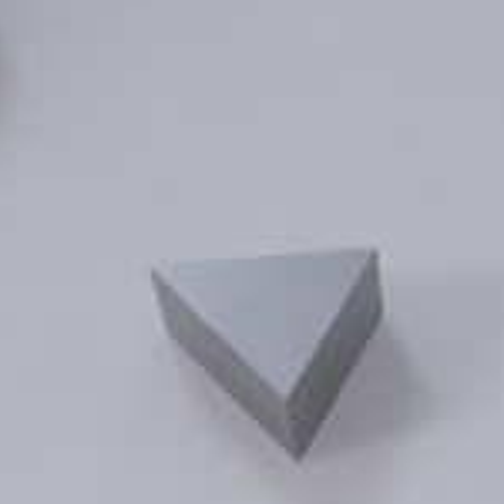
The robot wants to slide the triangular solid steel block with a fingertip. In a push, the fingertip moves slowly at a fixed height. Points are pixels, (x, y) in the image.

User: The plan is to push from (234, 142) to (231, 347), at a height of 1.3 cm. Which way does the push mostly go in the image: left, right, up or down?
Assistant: down

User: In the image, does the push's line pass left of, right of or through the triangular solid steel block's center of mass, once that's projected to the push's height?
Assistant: Left of it

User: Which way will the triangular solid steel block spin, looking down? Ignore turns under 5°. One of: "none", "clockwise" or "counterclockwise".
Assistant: counterclockwise
